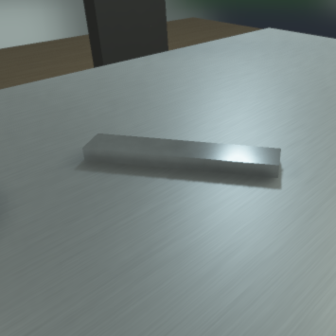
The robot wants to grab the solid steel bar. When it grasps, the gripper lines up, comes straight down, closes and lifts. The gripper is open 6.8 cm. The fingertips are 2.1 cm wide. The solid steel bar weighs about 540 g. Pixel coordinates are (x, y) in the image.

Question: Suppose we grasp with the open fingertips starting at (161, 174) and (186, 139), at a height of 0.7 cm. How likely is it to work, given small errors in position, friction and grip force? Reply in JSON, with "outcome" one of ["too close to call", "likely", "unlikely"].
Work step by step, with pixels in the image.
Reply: Way in: clear.
The fingers overlap it by 0.5 cm from their tips.
Width at the pads: 3.1 cm
Once gripped, the pads press on it head-on.
Weight: about 540 g
Center of mass: (182, 154), 0.5 cm horizontally from the middle of where it's gripped
The pads can hold that.
Answer: {"outcome": "likely"}
